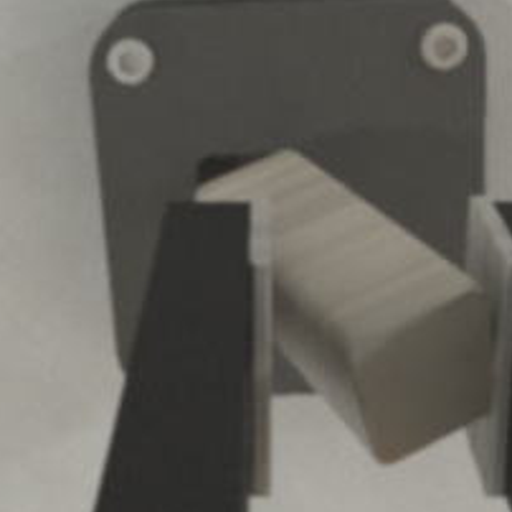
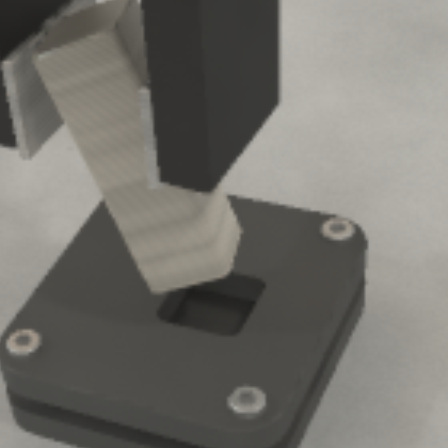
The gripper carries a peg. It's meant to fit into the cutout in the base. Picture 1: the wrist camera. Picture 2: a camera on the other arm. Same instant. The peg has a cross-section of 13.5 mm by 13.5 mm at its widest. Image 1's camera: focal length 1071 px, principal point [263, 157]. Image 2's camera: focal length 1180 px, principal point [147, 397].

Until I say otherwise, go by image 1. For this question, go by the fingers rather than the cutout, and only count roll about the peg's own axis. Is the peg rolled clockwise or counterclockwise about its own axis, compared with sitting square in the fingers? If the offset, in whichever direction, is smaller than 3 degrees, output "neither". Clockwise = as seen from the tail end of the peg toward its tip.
counterclockwise

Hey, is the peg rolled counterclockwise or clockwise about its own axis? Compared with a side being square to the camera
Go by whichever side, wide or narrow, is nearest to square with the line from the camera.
clockwise

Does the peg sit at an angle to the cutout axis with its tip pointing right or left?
left

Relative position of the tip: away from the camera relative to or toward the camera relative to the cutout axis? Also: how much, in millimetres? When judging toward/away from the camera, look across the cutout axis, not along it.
toward, 2 mm

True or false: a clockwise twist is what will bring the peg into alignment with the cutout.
True

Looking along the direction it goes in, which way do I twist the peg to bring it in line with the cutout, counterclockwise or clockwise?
Twist it 14° clockwise.
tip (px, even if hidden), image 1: [259, 216]
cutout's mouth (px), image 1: [255, 208]
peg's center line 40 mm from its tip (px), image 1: [427, 373]
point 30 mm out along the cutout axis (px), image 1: [253, 310]
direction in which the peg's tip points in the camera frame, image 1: [-0.36, -0.28, 0.89]
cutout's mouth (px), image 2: [211, 299]
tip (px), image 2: [197, 262]
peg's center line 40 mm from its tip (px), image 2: [85, 28]
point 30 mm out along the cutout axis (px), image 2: [198, 144]
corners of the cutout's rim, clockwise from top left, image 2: [187, 262], [269, 280], [236, 339], [152, 318]
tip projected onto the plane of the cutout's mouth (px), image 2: [201, 308]
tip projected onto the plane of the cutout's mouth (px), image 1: [259, 189]
